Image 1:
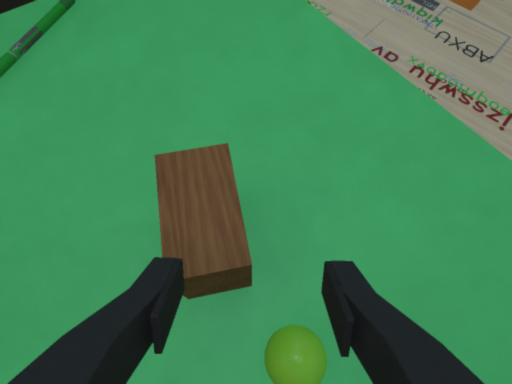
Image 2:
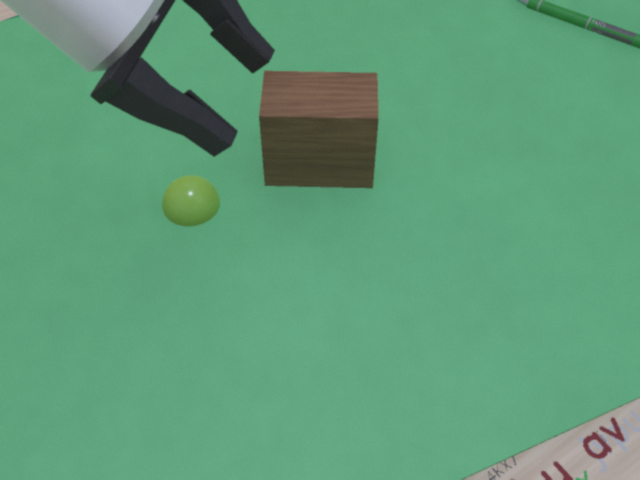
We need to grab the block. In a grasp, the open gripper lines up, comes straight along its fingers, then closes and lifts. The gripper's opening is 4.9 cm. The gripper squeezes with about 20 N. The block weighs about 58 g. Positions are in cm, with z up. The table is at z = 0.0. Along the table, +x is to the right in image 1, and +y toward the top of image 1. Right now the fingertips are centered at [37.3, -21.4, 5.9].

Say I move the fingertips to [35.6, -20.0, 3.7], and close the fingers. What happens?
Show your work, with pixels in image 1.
Open fingertips: [157, 252] and [270, 255]
Their height above the table: 3.7 cm
Way in: clear.
The fingers overlap it by 2.0 cm from their tips.
Width at the pads: 3.6 cm
Once gripped, the pads press on it about 5° from head-on.
Weight: about 58 g
Center of mass: [207, 225]
The pads can hold that.
Answer: It's held firmly, and lifts cleanly.

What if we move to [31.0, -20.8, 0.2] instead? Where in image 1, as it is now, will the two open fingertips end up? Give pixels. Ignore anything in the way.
[83, 283] and [178, 285]

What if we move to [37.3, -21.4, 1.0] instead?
[203, 293] and [302, 295]

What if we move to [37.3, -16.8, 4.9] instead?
[198, 173] and [308, 175]
